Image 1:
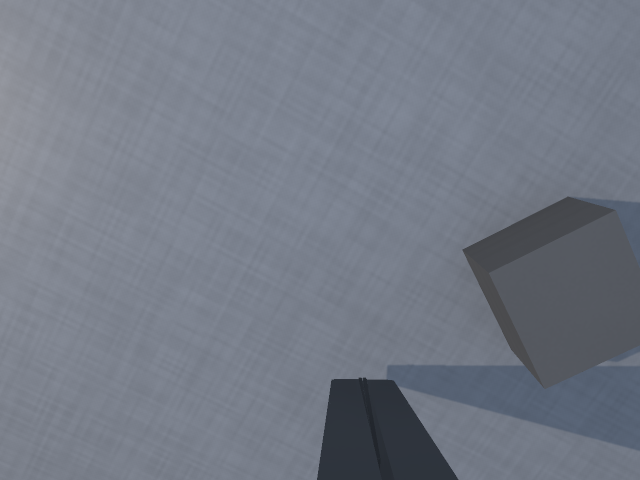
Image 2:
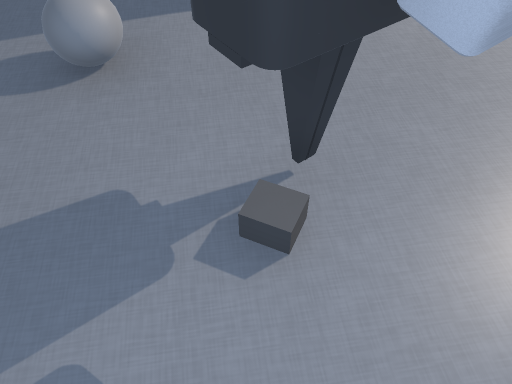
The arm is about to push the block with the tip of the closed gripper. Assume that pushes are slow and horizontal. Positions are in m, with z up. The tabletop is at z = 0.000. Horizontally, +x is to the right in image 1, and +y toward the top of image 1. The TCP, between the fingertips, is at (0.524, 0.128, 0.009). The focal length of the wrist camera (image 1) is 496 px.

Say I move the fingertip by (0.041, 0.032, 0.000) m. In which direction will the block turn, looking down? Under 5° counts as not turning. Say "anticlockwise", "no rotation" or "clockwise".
clockwise

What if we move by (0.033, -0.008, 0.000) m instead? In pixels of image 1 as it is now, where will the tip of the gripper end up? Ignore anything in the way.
(503, 417)
